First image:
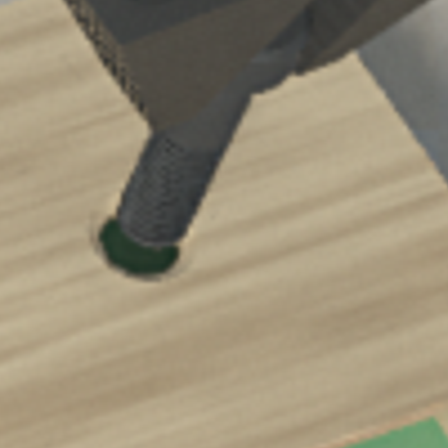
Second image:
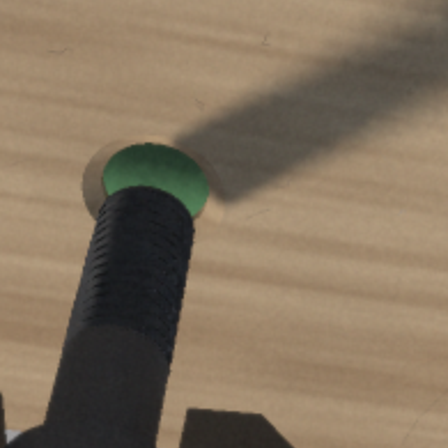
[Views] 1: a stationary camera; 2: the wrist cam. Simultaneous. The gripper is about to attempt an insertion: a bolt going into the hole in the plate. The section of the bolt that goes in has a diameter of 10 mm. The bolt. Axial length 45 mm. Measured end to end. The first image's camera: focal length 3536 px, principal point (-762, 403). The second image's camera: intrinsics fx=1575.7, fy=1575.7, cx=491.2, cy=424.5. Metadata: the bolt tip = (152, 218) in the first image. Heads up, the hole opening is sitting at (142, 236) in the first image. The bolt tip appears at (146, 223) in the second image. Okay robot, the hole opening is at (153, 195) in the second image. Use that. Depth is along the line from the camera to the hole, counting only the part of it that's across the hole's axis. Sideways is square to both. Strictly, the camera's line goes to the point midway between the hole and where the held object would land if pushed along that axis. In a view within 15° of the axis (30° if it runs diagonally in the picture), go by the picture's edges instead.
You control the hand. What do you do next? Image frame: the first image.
It's lined up and straight, so guide it straight in.
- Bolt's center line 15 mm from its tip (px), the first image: (183, 152)
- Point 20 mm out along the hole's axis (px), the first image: (184, 147)
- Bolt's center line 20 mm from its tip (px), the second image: (118, 351)
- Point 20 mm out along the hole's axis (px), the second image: (126, 318)
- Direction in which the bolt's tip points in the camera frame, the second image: [-0.03, -0.69, 0.73]
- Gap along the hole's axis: 4.5 mm
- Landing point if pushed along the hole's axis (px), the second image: (152, 197)
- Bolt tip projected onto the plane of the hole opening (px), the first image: (142, 238)
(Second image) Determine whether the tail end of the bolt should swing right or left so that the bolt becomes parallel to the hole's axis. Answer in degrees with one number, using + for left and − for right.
0
